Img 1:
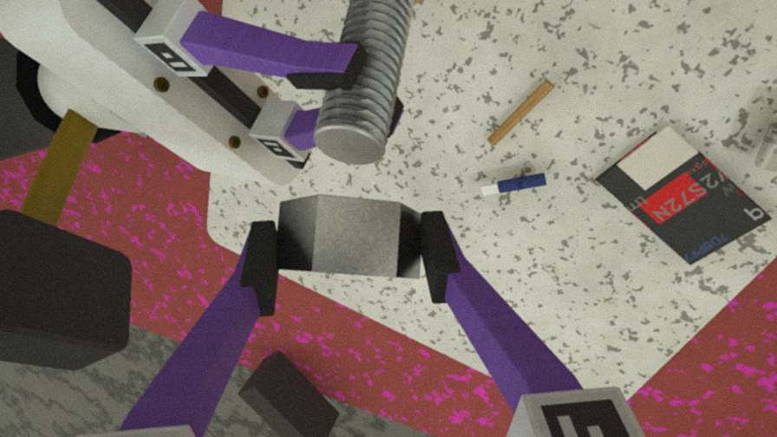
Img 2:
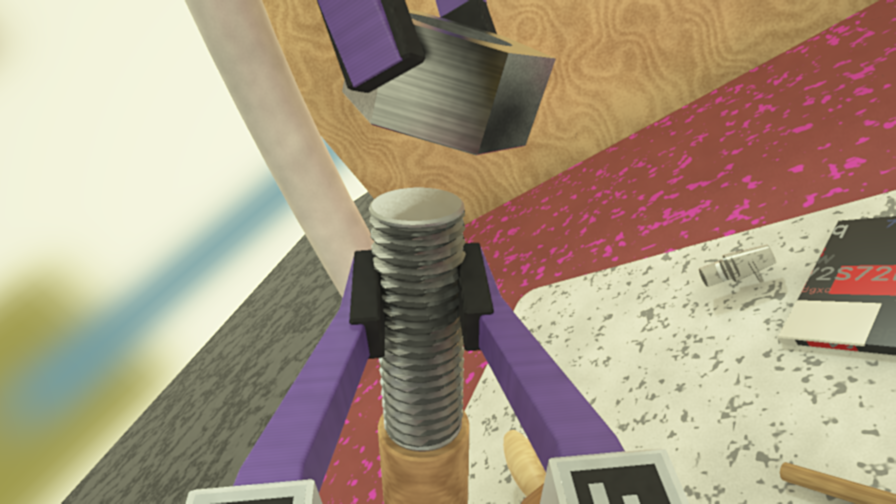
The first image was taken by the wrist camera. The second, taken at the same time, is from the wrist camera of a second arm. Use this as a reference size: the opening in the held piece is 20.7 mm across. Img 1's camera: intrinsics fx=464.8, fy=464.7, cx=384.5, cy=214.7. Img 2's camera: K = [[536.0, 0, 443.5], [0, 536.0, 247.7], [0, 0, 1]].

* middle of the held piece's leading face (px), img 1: [353, 207]
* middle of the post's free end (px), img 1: [348, 147]
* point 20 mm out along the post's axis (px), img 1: [332, 216]
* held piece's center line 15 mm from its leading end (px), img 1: [348, 266]
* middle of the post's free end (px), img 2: [416, 203]
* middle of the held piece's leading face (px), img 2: [434, 120]
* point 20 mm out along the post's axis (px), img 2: [413, 102]
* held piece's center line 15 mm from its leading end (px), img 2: [455, 40]
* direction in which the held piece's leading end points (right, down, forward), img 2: [-0.26, 0.86, 0.44]
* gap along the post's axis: 16 mm
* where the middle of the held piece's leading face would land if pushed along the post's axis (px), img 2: [435, 197]
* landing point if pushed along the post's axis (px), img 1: [365, 154]
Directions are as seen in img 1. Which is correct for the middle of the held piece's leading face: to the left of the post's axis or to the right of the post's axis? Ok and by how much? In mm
right, 5 mm
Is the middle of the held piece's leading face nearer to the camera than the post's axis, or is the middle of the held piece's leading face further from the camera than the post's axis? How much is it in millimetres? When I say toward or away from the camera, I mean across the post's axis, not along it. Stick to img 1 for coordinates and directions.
further, 1 mm
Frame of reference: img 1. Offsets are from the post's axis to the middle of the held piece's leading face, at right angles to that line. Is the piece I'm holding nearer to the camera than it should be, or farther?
It's farther than it should be.
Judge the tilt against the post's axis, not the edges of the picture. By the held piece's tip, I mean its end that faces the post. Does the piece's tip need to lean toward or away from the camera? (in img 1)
It needs to lean away from the camera.
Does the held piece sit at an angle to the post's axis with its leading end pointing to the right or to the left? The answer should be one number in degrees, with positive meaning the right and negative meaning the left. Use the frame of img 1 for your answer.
-8.1
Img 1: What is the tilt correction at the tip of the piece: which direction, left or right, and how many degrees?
Right, 8.1°
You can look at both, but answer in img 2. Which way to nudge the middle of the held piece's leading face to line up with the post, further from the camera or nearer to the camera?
nearer
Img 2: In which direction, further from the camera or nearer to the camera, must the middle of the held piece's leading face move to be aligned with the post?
nearer
